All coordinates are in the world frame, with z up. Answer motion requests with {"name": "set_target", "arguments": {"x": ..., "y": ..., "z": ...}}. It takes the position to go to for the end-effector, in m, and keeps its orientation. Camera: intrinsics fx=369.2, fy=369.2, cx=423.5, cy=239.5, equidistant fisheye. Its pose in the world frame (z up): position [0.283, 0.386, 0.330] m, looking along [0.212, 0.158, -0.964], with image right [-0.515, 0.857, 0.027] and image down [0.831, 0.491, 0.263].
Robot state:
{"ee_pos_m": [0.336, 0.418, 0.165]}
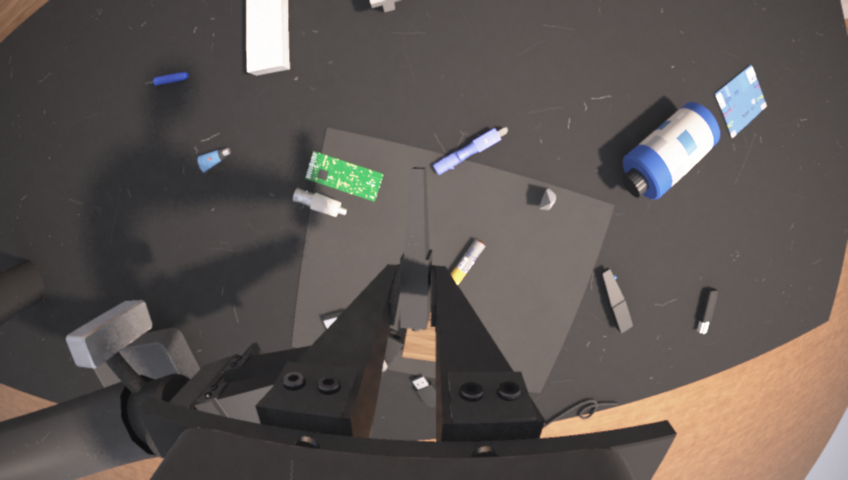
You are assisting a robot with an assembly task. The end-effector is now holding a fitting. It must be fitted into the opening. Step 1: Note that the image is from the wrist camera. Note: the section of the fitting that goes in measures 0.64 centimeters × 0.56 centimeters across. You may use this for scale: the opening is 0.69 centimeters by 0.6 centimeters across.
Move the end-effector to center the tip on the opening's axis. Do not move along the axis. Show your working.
Now at [0.336, 0.418, 0.165]
Move by [0.000, -0.007, -0.001]
x: 0.336 + 0.000 = 0.336
y: 0.418 - 0.007 = 0.411
z: 0.165 - 0.001 = 0.164
Answer: {"name": "set_target", "arguments": {"x": 0.336, "y": 0.411, "z": 0.164}}
